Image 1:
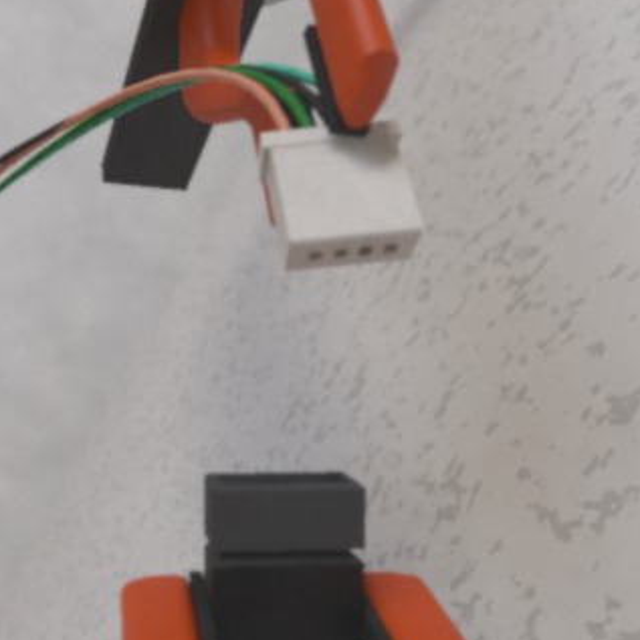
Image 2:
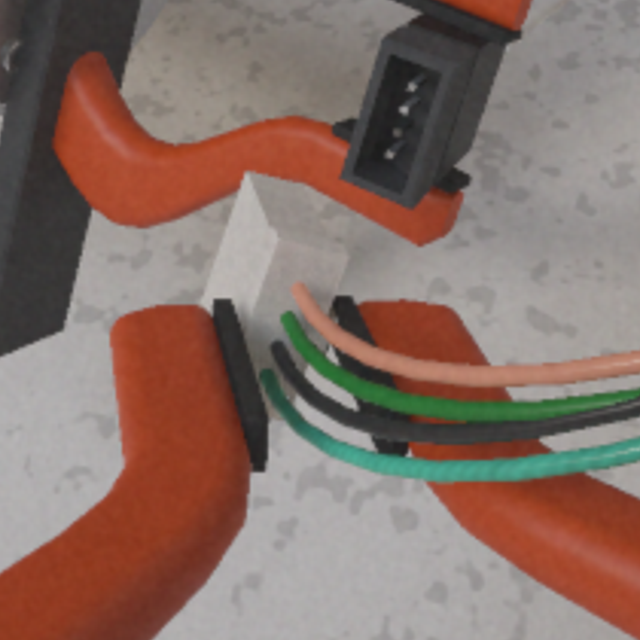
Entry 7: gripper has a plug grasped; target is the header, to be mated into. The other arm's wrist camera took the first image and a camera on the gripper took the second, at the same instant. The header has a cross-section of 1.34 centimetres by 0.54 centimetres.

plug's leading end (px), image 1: [353, 252]
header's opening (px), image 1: [281, 478]
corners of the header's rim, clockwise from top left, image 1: [215, 474], [336, 472], [351, 482], [222, 484]
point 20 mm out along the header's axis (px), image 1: [283, 290]
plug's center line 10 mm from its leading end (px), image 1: [333, 176]
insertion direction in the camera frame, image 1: [0.01, 1.00, 0.10]
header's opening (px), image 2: [395, 125]
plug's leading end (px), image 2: [250, 243]
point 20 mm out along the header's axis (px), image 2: [323, 184]
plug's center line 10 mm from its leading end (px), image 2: [271, 302]
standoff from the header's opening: 23.7 mm
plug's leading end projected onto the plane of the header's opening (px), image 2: [344, 167]
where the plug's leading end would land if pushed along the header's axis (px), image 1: [349, 484]
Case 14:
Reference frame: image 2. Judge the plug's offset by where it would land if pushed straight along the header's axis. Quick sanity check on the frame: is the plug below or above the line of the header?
Below
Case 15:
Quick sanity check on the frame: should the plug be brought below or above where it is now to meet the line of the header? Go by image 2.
Above
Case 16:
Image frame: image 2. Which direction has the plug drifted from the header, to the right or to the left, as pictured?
It has drifted to the left.
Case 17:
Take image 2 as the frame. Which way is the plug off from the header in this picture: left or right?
left
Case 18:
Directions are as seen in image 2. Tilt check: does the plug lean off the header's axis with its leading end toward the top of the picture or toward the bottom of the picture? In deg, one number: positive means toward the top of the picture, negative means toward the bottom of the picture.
4
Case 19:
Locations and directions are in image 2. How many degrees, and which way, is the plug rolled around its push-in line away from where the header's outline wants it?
3° clockwise.
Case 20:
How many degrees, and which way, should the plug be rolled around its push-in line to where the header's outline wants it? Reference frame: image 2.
3° counterclockwise.
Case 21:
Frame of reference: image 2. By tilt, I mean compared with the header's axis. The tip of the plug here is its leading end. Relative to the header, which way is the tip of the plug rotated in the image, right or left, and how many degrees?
Left, 33 degrees
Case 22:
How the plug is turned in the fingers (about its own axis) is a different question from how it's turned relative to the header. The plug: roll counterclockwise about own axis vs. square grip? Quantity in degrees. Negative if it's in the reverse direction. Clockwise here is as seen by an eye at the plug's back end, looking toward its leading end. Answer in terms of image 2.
-16
